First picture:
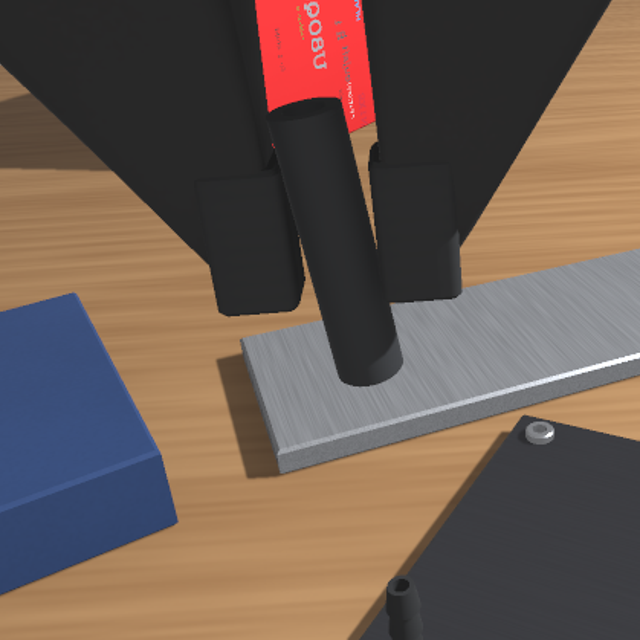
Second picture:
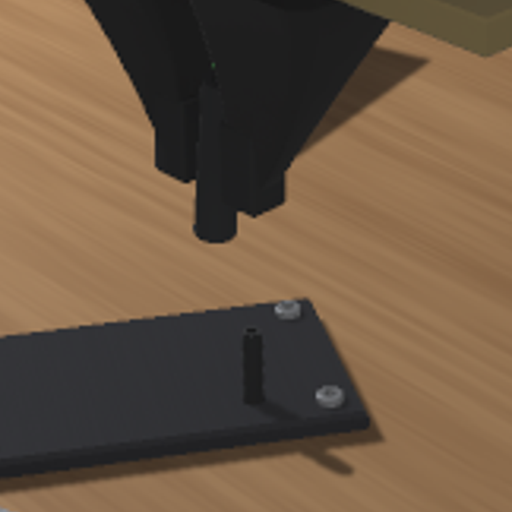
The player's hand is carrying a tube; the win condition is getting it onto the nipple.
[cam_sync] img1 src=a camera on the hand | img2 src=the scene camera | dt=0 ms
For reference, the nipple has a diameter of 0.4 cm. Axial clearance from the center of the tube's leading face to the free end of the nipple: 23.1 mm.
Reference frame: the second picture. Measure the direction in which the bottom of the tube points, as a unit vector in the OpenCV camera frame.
[-0.03, 0.91, 0.41]

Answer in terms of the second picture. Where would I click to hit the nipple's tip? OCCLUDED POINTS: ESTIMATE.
(251, 331)

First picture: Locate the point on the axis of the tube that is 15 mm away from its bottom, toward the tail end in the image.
(339, 247)

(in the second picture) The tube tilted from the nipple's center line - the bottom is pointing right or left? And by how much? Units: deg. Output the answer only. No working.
4° left

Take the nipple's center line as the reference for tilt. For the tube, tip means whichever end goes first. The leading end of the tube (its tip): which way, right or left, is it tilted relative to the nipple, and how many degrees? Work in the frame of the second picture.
Left, 4°

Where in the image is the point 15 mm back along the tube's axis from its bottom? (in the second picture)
(219, 156)

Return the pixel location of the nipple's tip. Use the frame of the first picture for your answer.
(400, 585)

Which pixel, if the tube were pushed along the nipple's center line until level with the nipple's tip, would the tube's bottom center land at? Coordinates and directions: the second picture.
(218, 352)

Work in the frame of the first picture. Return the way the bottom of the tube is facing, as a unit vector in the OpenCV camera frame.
[0.16, 0.88, 0.44]

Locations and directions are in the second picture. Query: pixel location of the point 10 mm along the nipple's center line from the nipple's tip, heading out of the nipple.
(250, 280)

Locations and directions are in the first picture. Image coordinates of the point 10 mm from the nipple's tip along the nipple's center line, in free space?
(392, 515)

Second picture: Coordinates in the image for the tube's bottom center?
(214, 233)

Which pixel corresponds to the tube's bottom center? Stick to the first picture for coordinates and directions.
(371, 369)

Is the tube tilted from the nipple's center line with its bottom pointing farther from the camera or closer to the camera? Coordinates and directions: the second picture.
farther

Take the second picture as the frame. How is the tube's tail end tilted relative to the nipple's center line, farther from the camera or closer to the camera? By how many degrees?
5° closer

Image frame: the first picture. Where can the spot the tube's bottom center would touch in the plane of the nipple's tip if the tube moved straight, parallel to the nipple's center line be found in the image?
(391, 531)

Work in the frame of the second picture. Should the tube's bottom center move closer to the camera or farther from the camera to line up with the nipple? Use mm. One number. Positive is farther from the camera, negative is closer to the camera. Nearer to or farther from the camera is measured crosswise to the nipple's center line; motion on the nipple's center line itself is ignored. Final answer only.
6.9

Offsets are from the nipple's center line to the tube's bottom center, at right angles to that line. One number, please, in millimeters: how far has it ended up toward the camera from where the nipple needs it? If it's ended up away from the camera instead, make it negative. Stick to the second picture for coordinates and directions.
+6.9 mm
